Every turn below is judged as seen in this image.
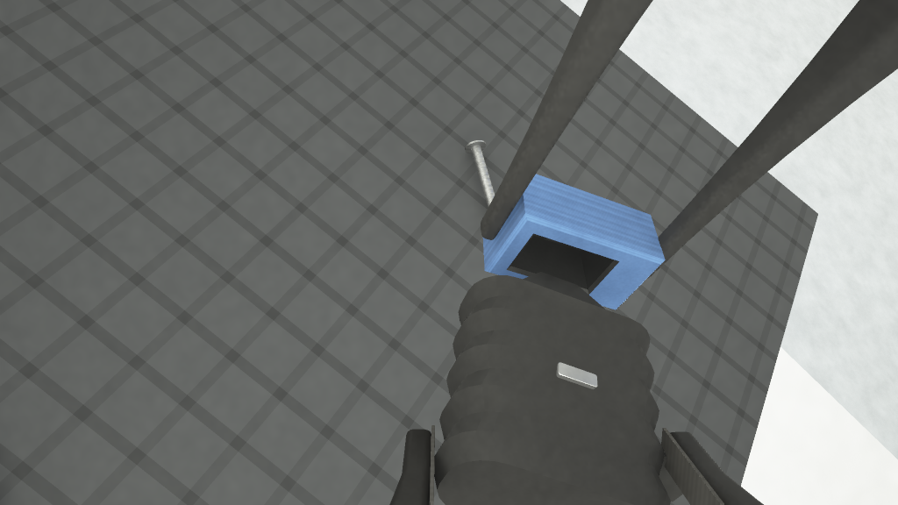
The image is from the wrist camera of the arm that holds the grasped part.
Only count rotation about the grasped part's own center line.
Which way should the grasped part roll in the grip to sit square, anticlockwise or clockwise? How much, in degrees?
Anticlockwise, 18 degrees
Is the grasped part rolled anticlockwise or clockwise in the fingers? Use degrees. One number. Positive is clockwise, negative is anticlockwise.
18
